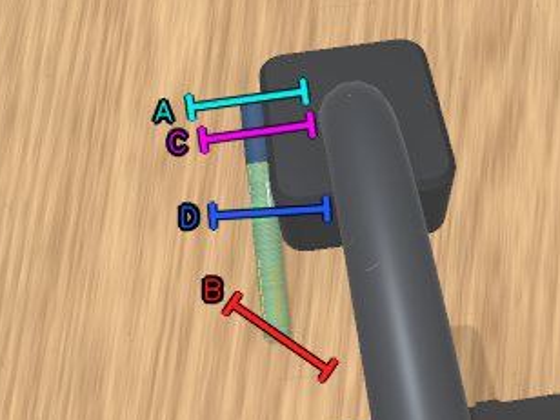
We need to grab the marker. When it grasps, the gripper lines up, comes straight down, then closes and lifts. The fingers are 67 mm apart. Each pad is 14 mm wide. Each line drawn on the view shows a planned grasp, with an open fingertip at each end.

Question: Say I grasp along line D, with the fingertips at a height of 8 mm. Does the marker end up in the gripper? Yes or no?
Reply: Yes
